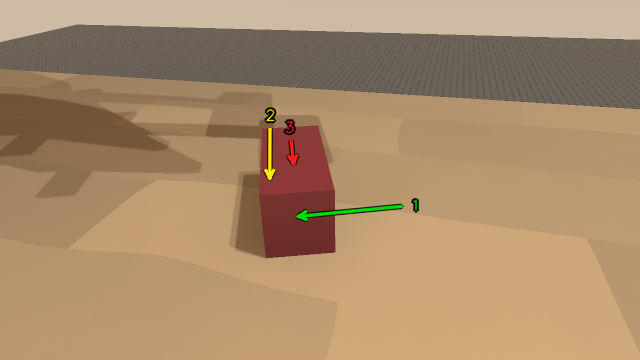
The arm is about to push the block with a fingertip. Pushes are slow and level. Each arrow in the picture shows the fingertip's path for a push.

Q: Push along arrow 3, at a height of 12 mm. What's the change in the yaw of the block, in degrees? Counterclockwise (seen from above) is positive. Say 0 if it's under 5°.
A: 0
